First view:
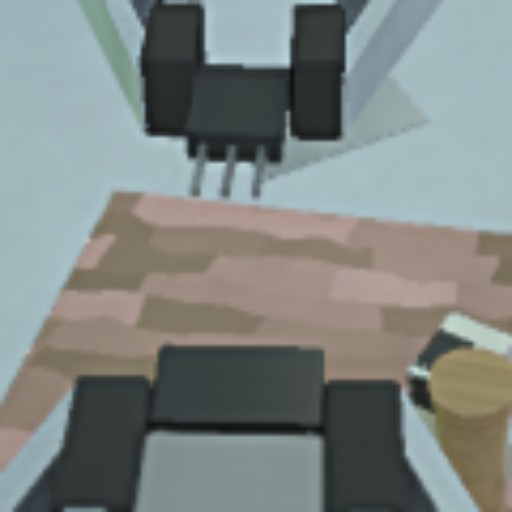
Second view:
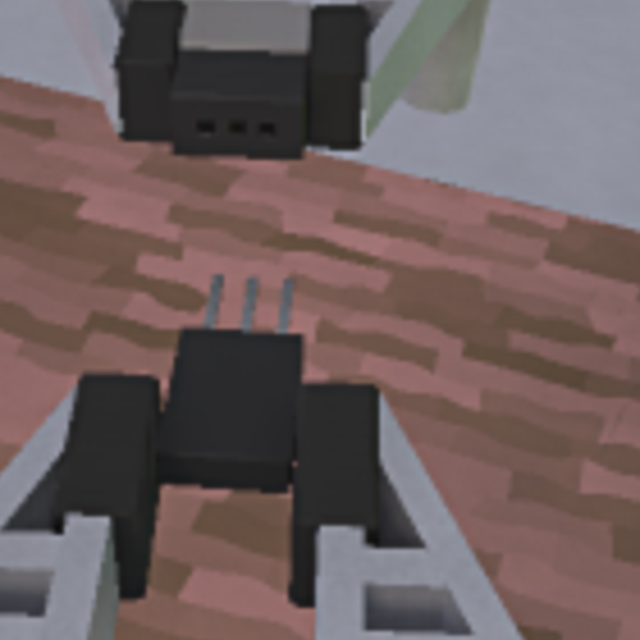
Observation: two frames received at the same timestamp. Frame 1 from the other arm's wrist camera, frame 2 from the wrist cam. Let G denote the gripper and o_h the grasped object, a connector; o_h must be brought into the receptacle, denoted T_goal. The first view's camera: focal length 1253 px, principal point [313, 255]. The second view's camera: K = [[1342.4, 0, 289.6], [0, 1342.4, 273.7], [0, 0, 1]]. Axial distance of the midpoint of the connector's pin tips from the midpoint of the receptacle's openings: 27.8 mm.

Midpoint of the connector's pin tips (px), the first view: [225, 194]
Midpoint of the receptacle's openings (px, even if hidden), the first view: [243, 375]
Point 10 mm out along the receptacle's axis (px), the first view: [248, 306]
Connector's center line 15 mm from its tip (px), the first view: [238, 121]
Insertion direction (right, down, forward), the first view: [-0.01, 0.64, -0.77]
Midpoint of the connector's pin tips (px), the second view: [253, 281]
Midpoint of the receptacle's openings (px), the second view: [237, 129]
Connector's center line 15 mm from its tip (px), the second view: [236, 389]
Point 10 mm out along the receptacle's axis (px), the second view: [231, 181]
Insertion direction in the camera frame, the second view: [0.04, -0.65, 0.76]
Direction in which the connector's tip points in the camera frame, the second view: [0.08, -0.65, 0.75]
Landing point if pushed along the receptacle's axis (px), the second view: [267, 122]
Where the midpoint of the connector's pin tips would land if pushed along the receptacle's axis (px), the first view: [206, 366]

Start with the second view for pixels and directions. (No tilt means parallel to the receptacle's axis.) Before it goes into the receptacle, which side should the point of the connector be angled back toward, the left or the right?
It should be angled back toward the left.

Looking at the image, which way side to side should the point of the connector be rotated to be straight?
Left

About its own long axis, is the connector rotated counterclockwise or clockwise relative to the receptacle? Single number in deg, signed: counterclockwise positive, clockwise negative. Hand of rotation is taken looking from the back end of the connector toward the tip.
0

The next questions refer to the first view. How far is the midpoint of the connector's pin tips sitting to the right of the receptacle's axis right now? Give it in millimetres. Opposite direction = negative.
-3.6

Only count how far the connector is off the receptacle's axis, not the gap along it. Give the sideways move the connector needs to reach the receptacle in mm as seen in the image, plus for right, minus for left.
+3.6 mm
